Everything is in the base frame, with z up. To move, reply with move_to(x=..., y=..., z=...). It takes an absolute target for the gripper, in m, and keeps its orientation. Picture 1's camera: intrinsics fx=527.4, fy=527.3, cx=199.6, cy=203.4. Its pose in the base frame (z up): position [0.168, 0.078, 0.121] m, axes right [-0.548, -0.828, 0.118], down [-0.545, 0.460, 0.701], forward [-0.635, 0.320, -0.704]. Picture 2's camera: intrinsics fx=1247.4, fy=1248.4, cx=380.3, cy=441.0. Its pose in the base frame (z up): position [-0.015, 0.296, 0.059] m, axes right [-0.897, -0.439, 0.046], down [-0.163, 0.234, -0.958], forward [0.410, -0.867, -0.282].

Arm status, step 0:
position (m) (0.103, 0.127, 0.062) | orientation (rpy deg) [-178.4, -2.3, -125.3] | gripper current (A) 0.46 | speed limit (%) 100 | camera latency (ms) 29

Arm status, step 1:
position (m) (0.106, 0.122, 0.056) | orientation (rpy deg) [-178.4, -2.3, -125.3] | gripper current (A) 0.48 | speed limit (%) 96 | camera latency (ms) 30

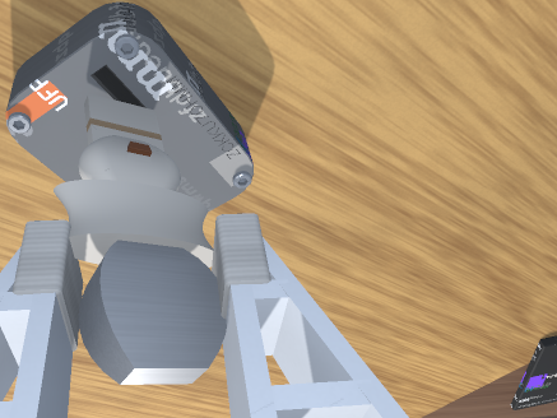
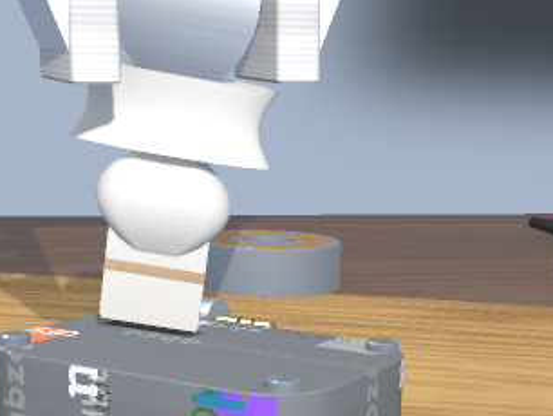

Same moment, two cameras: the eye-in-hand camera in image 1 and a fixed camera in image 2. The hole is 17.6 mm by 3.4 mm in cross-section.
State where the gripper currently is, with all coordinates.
(0.106, 0.122, 0.056)
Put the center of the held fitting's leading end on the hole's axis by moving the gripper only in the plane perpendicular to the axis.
move_to(x=0.106, y=0.120, z=0.056)
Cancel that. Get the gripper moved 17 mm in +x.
move_to(x=0.123, y=0.122, z=0.056)
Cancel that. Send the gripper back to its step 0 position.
move_to(x=0.103, y=0.127, z=0.062)
